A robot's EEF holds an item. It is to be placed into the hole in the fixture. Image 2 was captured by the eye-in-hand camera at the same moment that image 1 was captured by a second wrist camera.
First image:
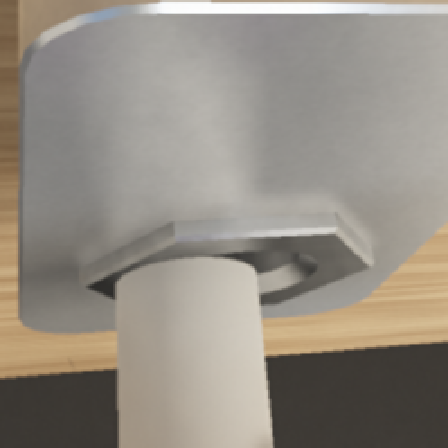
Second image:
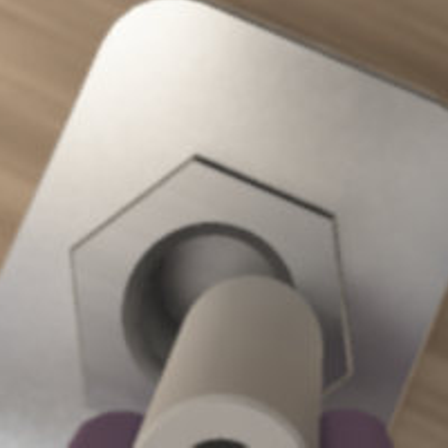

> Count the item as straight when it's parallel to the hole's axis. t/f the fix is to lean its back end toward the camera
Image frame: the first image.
false
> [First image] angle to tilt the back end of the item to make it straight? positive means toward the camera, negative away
-3°
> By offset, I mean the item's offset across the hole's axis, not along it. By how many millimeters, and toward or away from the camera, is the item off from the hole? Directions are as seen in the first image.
2.1 mm toward the camera.
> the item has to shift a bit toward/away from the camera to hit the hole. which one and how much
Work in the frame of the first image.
away, 2.1 mm
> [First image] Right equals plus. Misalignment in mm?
-4.3 mm
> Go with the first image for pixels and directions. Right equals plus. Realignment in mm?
4.3 mm
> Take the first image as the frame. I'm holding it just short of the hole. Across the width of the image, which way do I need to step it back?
To the right.
